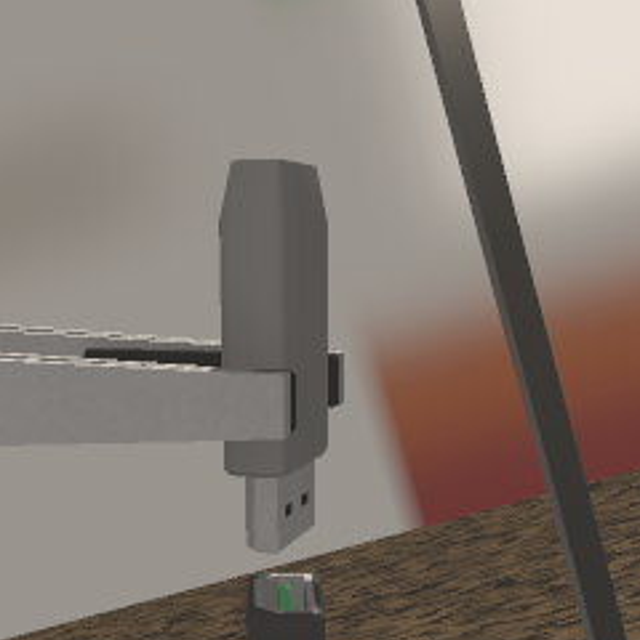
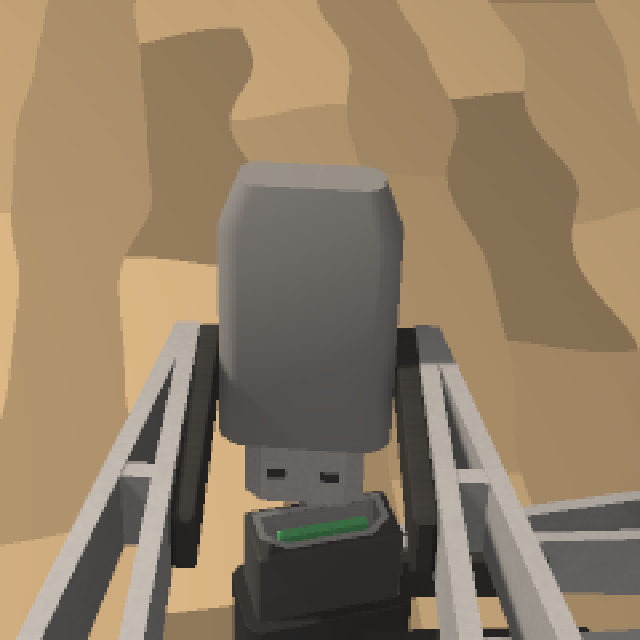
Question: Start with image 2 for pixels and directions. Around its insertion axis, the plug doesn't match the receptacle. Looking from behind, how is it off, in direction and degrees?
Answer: Clockwise by 19°
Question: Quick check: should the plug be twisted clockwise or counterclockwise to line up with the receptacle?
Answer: counterclockwise
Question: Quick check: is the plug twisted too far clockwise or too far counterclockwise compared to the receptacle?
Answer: clockwise
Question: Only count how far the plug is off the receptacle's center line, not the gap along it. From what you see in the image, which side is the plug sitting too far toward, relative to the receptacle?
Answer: The left
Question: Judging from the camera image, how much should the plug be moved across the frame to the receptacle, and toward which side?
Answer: 2 mm toward the right
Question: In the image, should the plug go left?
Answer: No
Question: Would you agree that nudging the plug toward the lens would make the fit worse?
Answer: Yes
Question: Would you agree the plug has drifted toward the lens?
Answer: Yes
